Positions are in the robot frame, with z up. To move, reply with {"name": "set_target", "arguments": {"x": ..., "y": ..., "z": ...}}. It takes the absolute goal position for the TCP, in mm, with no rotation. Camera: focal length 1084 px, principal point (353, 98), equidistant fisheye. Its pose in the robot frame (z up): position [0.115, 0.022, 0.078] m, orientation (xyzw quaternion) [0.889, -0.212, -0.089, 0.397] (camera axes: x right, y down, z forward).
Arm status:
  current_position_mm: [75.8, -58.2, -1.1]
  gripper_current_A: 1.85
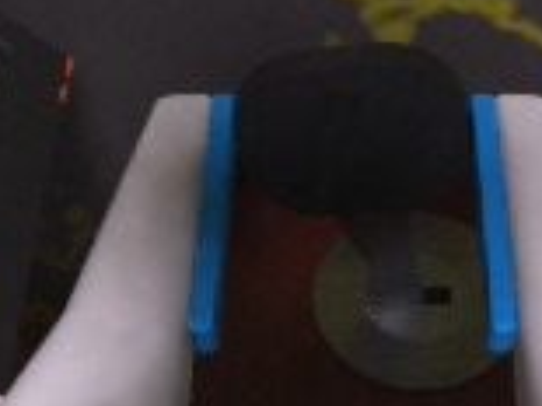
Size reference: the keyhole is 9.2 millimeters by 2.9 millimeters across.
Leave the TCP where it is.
{"name": "set_target", "arguments": {"x": 75.8, "y": -58.2, "z": -1.1}}
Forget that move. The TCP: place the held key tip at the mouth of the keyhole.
{"name": "set_target", "arguments": {"x": 78.4, "y": -60.1, "z": -3.1}}
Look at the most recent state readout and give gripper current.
1.85 A
